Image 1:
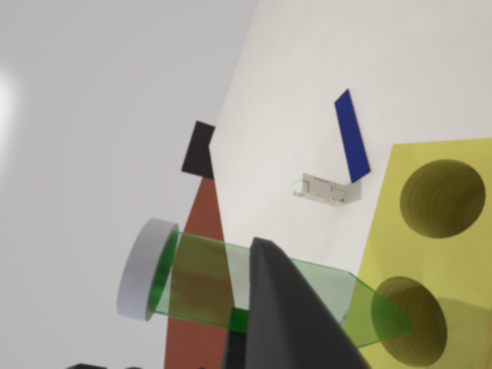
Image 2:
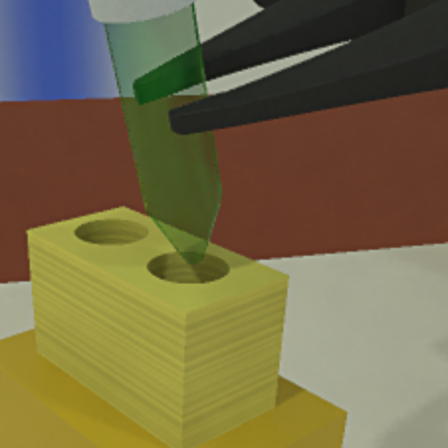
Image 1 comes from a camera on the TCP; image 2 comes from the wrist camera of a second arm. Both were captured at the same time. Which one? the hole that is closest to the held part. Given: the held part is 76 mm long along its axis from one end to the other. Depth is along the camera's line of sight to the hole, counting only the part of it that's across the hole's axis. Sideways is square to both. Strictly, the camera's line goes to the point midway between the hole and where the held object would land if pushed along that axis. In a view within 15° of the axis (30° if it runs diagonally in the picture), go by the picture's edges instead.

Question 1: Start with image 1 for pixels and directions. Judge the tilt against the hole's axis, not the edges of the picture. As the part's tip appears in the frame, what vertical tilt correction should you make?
Tip tilted up
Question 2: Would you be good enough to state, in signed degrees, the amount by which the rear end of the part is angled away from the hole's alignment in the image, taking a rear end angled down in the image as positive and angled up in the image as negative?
-6.3°
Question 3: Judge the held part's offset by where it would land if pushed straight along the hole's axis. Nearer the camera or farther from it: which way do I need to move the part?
Farther from it.
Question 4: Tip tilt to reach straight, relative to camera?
14.5° away from the camera.
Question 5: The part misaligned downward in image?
Yes
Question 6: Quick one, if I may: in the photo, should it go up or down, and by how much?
Up, 1 mm
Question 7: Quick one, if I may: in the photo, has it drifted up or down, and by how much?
Down, 1 mm
